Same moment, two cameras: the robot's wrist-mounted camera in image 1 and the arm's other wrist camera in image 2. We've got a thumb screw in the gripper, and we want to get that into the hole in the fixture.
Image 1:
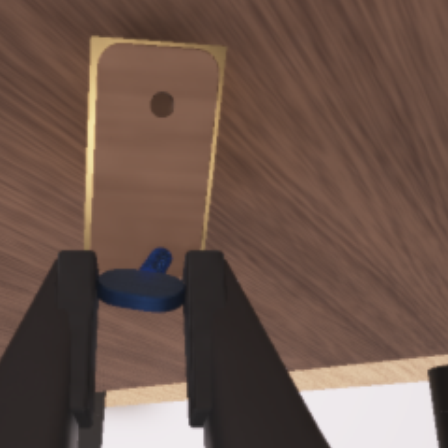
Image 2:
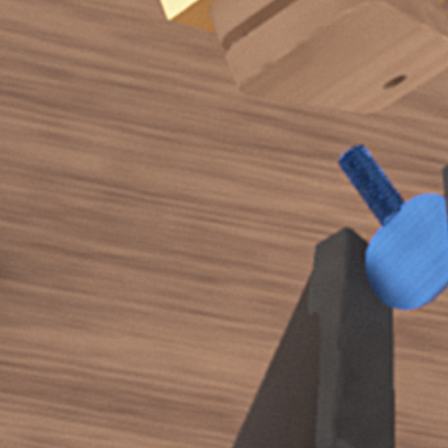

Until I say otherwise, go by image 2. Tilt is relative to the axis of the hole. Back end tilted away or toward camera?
toward
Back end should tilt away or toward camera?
away
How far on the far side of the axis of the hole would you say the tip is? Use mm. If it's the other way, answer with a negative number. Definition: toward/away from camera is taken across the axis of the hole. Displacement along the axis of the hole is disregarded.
-28.6
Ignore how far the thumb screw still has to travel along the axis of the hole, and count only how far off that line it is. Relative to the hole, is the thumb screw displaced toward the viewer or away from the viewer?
Toward the viewer
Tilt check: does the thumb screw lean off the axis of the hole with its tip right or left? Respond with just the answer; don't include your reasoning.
Left
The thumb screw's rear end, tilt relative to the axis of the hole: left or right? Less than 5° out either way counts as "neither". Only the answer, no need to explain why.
Right
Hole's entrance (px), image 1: [162, 104]
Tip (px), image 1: [161, 257]
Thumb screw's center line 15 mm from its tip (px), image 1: [144, 283]
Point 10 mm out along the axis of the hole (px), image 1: [164, 102]
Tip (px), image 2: [351, 154]
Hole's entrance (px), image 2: [394, 82]
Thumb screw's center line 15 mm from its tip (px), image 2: [409, 235]
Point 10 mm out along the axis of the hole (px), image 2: [416, 125]
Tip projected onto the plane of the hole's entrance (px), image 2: [310, 65]
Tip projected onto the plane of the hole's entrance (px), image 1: [158, 242]
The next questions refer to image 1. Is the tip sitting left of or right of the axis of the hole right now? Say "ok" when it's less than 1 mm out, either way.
ok
